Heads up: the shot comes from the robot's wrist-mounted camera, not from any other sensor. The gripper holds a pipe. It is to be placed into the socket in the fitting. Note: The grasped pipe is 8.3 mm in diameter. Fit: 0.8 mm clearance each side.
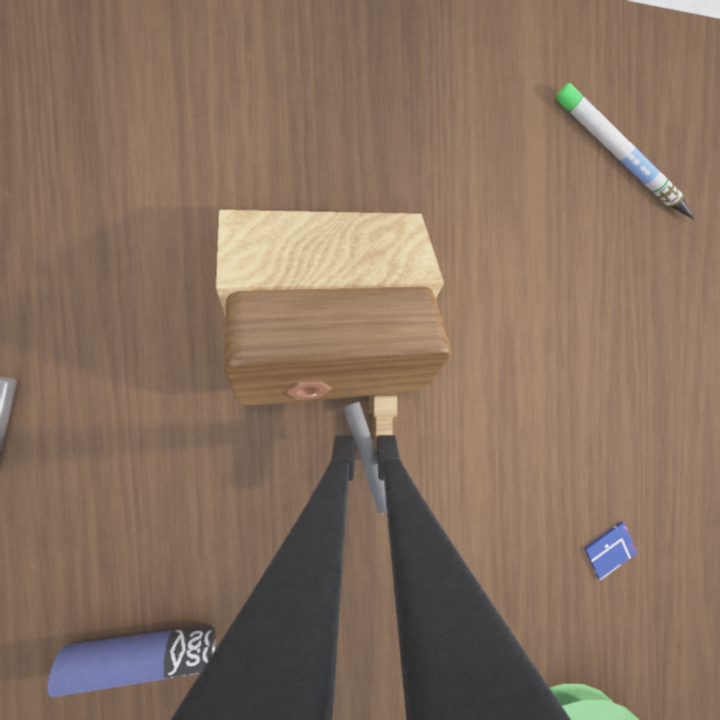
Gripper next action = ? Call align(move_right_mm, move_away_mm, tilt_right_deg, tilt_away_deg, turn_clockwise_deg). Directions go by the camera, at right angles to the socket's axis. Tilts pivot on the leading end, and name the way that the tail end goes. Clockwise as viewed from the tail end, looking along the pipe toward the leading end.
align(-18.7, -16.8, -11, -16, 0)
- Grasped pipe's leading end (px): [351, 404]
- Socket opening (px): [309, 392]
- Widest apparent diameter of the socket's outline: 22 px
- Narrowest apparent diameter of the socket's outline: 9 px
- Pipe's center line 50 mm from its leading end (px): [385, 507]
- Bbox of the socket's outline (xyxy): [298, 387, 320, 396]
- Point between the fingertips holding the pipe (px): [365, 445]
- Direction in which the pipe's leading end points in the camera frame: [-0.32, -0.93, 0.17]
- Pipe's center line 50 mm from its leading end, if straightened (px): [367, 514]
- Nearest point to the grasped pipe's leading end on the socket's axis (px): [309, 397]
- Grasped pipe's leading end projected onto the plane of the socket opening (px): [350, 400]
